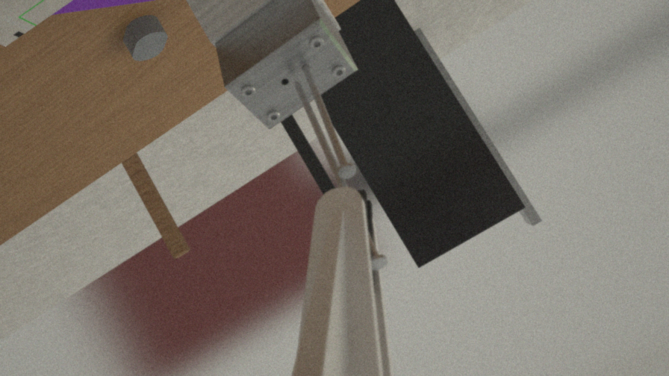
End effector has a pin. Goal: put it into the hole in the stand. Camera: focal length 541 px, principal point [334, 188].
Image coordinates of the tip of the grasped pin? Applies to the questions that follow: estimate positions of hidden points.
[295, 80]
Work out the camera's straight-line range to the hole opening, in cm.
18.8 cm
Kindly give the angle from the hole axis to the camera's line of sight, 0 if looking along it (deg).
37 degrees
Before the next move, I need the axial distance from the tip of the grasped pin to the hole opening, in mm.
1.7 mm
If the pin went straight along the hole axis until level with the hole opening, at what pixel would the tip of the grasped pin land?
[294, 77]
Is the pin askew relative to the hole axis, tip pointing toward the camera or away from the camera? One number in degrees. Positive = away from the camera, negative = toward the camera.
-1
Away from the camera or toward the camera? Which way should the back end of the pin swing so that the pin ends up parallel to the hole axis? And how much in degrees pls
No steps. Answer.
Toward, 1 degree
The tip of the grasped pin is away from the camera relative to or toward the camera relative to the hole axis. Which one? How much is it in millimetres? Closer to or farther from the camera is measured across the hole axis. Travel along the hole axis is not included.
Toward, 0.5 mm
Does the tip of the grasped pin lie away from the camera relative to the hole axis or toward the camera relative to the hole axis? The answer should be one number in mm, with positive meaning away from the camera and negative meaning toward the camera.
-0.5
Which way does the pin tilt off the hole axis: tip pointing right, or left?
Left
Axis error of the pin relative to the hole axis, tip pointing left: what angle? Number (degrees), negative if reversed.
3
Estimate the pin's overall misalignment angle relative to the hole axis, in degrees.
3 degrees
